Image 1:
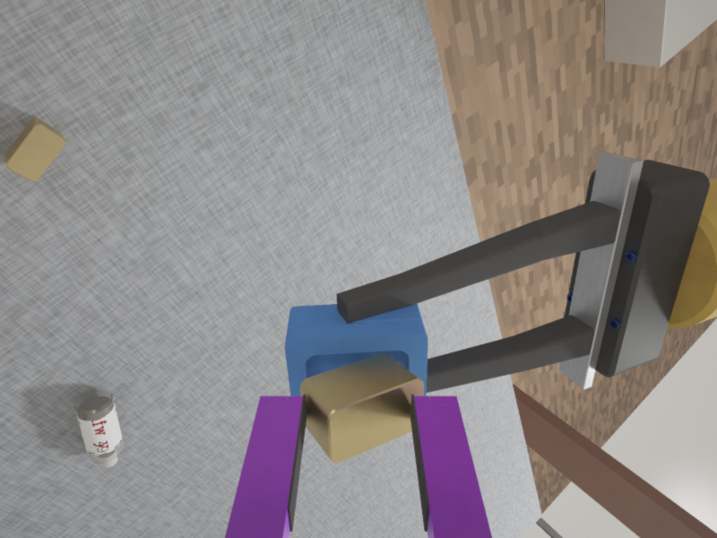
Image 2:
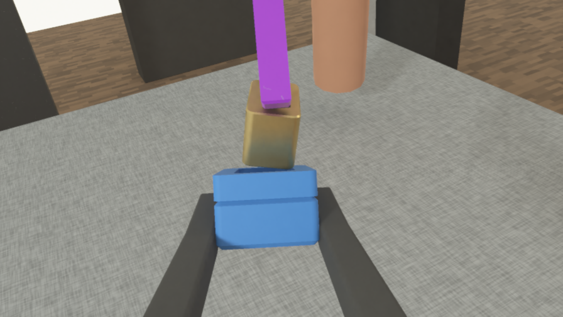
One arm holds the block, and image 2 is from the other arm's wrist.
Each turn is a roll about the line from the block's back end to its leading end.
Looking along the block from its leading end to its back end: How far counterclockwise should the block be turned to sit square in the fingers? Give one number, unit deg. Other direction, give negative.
3
